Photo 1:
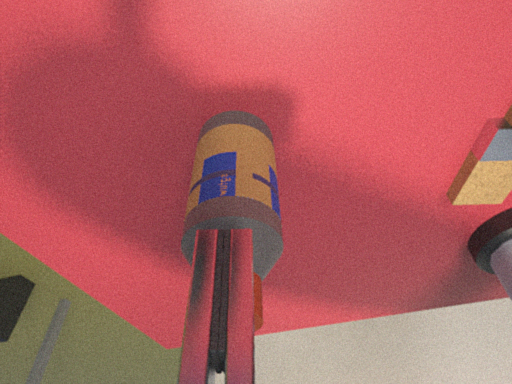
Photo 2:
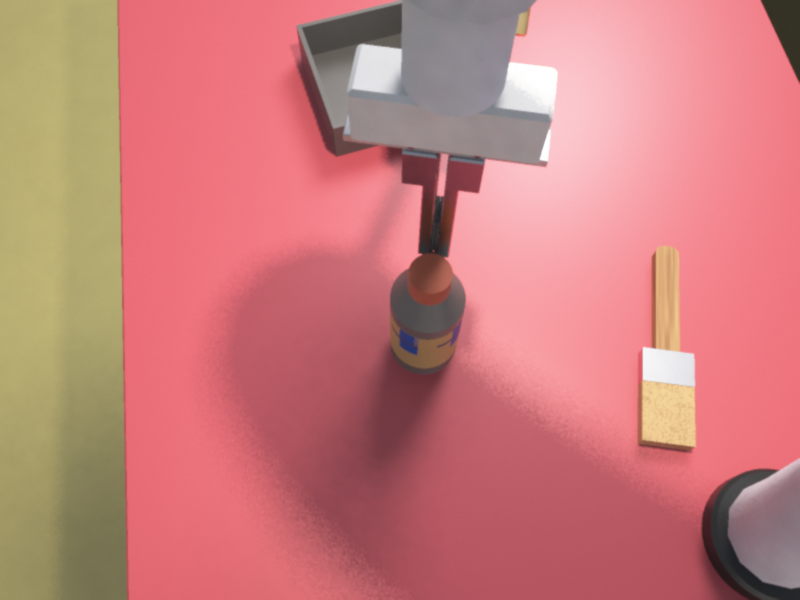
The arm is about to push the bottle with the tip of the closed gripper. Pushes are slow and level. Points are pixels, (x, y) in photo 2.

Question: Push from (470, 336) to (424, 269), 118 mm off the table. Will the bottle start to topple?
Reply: Yes
